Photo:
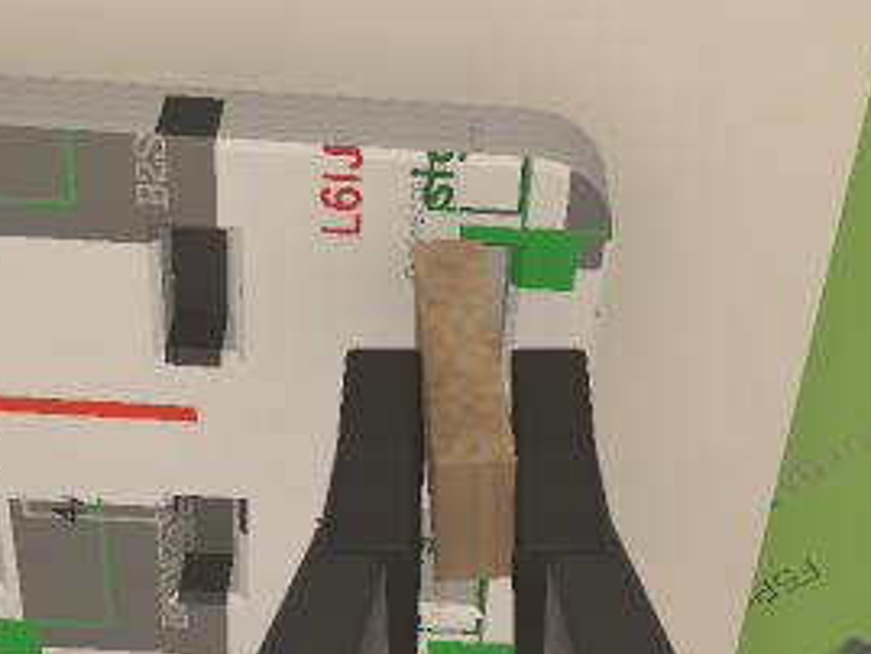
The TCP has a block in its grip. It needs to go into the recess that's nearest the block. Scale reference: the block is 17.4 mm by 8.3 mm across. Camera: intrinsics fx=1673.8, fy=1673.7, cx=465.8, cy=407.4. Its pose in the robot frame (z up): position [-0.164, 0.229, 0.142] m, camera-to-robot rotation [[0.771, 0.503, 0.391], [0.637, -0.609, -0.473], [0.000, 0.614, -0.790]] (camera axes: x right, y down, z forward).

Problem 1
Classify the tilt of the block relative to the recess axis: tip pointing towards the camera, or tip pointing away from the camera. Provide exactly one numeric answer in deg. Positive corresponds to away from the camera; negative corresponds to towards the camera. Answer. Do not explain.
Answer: -3
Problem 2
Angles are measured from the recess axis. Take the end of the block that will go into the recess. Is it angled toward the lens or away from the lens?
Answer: Toward the lens
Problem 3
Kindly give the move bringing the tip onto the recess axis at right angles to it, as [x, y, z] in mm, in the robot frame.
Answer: [4.8, -1.3, 0.0]
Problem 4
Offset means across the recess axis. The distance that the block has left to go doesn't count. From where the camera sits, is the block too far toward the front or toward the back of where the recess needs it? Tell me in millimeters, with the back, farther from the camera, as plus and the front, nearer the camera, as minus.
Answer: -4.0 mm
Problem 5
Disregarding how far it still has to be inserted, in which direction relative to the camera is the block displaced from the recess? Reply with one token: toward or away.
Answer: toward
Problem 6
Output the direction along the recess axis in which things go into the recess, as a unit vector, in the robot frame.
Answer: [0.00, 0.00, -1.00]
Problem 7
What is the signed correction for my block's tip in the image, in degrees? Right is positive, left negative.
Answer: 5°
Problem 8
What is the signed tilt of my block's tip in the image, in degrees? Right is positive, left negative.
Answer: -5°
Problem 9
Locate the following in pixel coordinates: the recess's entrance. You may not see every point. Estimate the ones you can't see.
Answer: [470, 312]
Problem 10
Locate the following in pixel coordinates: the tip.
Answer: [447, 298]
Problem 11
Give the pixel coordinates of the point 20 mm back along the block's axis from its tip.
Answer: [460, 405]
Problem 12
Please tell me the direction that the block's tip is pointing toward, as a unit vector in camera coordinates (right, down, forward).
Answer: [-0.08, -0.65, 0.75]
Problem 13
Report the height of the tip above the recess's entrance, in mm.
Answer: 3.0
